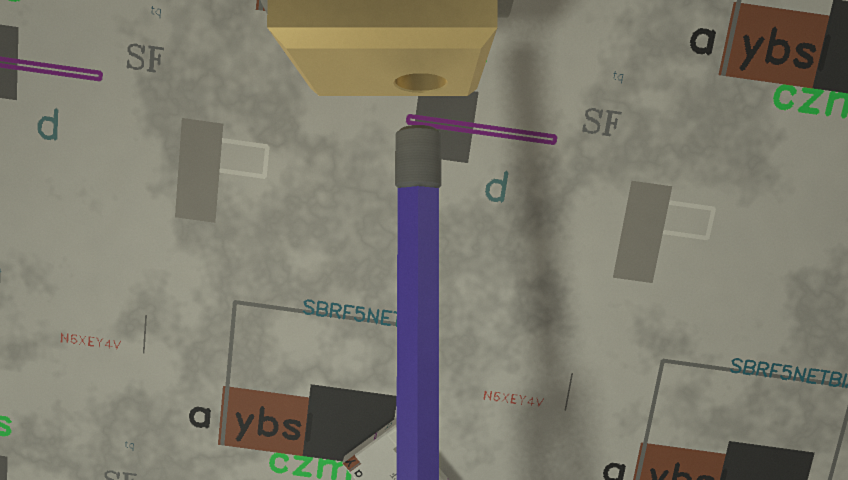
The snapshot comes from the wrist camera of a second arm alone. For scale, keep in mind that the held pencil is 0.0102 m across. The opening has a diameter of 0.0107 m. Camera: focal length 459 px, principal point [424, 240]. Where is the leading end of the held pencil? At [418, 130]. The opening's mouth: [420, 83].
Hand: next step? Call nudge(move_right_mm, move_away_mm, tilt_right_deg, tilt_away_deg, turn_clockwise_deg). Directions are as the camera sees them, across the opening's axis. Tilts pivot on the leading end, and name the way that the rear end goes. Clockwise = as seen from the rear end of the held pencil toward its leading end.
nudge(0.5, -5.7, 0, 2, 0)
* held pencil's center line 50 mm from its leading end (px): [417, 359]
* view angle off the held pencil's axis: 74°
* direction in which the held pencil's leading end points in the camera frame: [0.00, -1.00, 0.05]
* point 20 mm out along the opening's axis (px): [420, 179]
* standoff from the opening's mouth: 8 mm
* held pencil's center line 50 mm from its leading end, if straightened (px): [418, 358]
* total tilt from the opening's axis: 2°
